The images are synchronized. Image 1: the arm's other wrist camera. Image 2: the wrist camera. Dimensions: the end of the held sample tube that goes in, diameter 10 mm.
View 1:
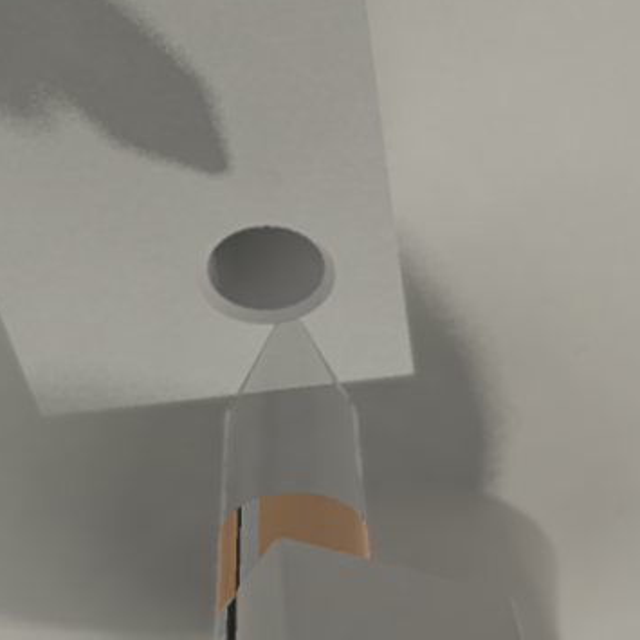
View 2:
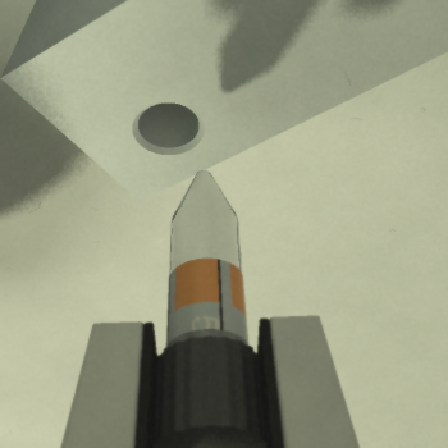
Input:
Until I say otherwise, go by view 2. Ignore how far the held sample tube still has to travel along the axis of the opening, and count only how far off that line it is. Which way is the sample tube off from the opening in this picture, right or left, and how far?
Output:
Right, 6.1 mm

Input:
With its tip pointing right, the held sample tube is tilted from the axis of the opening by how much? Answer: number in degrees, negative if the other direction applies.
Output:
0

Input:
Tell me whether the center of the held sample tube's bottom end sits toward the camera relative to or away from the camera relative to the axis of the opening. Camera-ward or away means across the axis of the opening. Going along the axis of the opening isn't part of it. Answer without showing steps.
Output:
toward
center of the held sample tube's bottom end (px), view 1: (289, 328)
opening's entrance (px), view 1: (266, 276)
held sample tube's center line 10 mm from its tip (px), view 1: (291, 434)
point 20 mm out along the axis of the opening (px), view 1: (265, 469)
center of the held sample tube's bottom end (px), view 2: (203, 175)
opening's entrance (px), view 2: (168, 129)
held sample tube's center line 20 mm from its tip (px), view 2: (206, 294)
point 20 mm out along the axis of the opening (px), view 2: (163, 225)
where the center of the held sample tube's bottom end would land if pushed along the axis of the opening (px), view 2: (202, 126)
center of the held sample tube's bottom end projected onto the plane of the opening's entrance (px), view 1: (287, 230)
